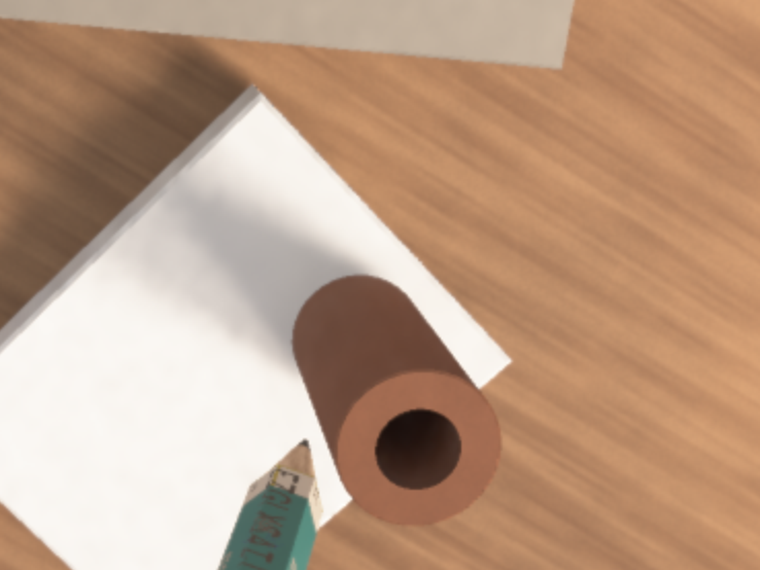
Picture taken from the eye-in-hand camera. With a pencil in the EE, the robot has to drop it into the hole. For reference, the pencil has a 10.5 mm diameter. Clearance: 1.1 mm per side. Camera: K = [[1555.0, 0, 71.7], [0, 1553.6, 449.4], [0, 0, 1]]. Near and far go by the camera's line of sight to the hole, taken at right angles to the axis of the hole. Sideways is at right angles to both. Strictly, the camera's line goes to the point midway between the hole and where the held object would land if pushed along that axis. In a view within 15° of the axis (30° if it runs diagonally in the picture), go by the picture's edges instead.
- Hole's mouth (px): (418, 449)
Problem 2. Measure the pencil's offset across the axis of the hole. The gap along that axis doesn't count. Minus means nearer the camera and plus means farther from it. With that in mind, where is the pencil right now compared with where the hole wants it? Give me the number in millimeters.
-8.9 mm
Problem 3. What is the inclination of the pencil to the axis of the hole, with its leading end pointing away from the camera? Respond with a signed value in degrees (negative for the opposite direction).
-2
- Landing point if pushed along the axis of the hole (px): (303, 436)
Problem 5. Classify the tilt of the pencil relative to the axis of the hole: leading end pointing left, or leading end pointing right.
Right
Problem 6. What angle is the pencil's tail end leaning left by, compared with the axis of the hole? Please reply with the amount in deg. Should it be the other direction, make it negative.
16
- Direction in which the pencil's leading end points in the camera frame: [0.27, -0.44, 0.86]
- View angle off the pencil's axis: 27°
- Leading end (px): (305, 441)
